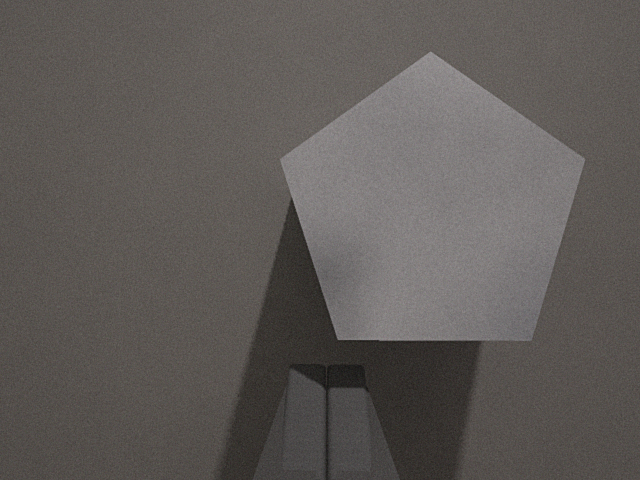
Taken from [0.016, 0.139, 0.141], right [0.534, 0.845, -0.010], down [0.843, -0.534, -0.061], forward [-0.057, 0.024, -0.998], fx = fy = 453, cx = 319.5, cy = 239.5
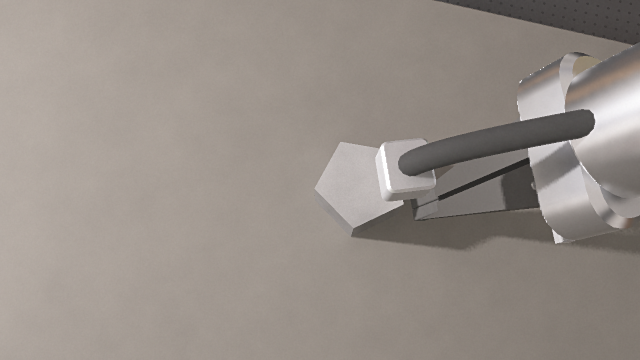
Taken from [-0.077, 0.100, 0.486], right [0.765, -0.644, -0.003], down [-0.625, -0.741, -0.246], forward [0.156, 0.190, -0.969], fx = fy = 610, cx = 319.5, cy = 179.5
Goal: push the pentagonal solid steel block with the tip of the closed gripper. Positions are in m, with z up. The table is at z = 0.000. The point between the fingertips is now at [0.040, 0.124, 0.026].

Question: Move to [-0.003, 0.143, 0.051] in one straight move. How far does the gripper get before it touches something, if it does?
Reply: About 0.010 m
